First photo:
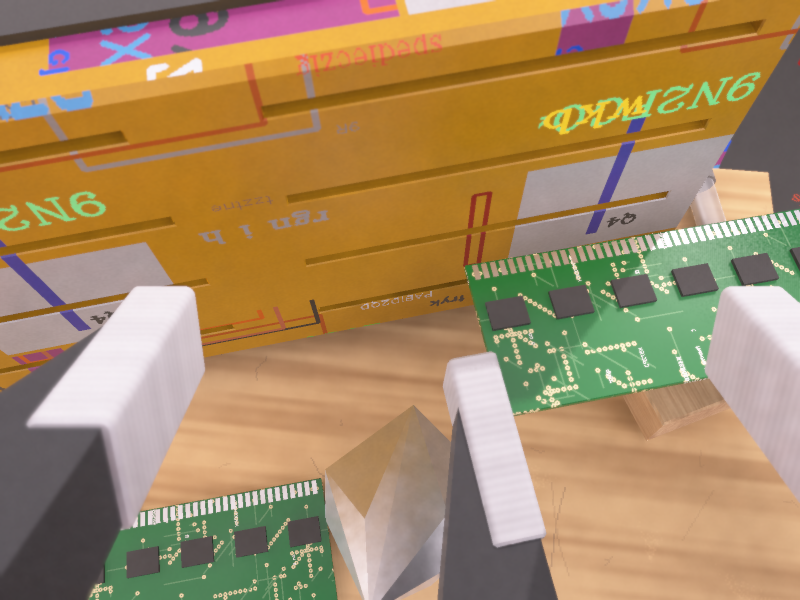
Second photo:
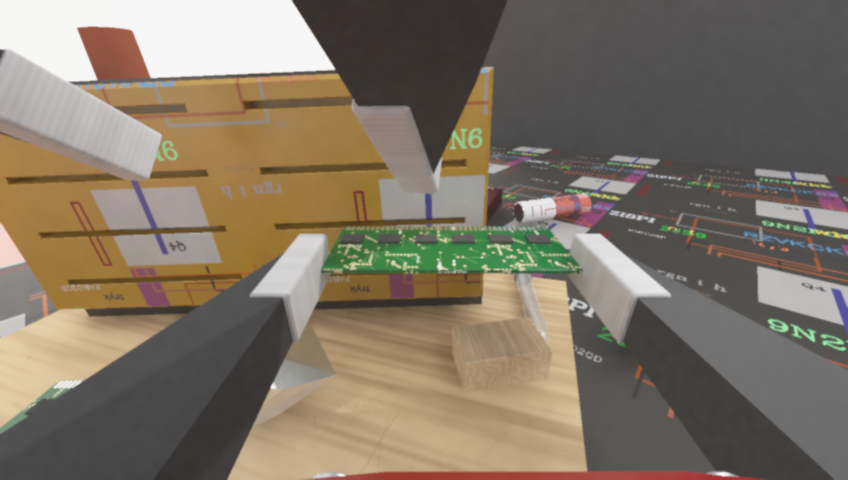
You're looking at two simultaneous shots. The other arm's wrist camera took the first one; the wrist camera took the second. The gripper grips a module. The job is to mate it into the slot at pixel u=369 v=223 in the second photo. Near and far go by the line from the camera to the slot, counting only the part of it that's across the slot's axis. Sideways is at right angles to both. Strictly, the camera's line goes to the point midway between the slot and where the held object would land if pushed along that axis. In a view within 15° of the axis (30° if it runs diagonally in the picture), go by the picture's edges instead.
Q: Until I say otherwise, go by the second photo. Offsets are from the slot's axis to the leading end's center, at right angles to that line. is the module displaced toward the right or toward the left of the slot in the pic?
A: toward the right

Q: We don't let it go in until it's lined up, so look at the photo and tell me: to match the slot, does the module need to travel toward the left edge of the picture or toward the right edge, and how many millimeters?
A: Toward the left edge, 32.7 mm

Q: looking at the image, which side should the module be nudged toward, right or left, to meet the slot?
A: left

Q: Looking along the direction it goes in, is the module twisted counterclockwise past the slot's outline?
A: No.

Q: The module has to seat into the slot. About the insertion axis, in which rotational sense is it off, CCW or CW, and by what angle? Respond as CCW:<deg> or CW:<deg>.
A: CW:2

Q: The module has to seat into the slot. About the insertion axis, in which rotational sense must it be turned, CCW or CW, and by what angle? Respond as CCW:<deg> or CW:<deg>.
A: CCW:2

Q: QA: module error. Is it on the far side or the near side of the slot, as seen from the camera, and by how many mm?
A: Near side, 6.9 mm
